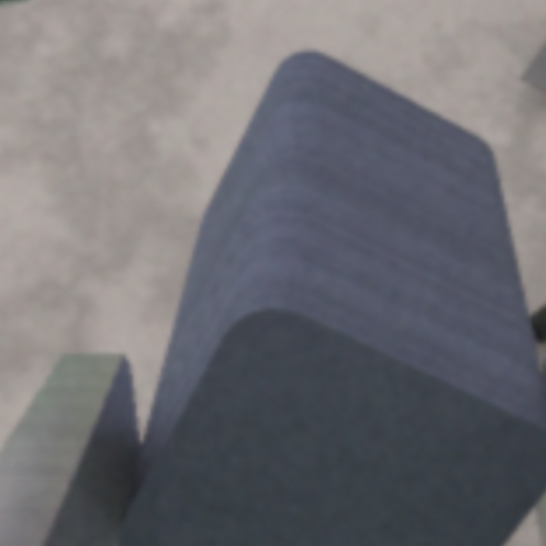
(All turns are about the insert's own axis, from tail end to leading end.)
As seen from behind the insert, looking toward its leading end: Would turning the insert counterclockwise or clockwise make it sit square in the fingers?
counterclockwise

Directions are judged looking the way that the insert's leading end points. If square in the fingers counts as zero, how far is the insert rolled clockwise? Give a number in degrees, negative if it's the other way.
+28.5

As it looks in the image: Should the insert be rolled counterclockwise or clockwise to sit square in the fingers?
counterclockwise
